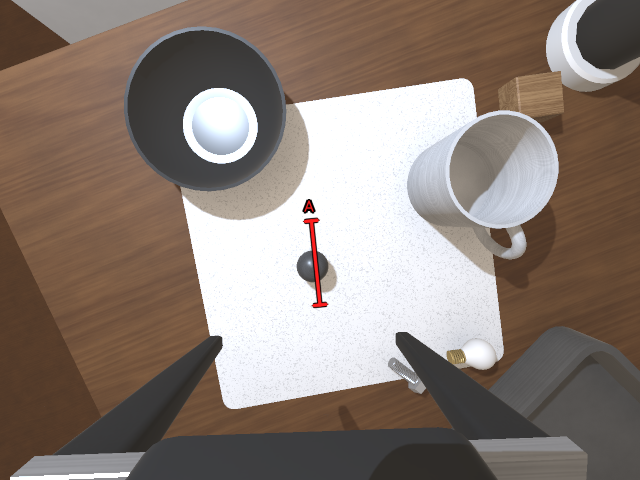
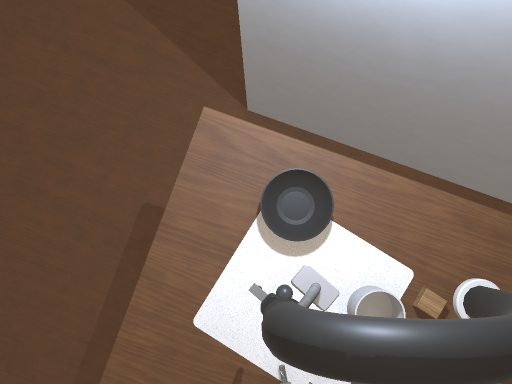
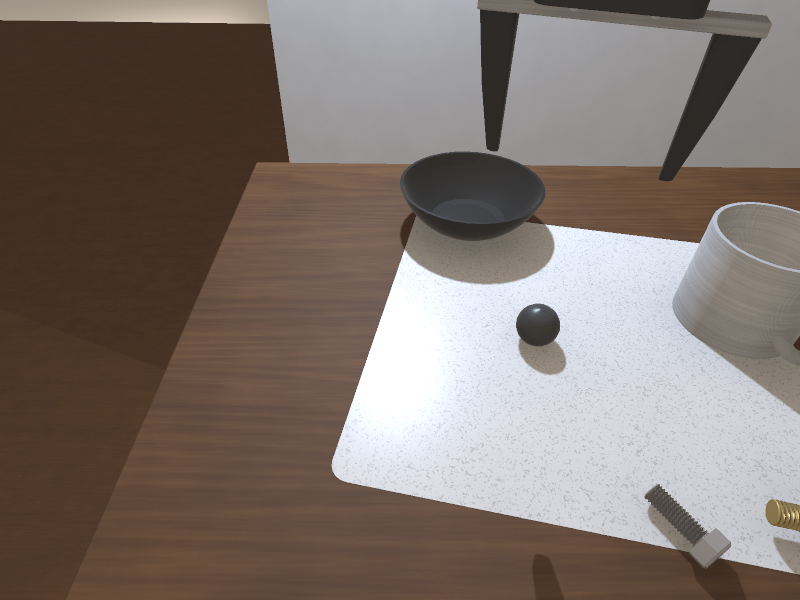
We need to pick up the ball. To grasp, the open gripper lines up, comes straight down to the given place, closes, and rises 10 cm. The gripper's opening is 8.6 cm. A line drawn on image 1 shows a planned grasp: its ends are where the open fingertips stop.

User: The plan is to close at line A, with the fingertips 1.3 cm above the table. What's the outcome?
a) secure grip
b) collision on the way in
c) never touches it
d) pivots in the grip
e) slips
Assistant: a
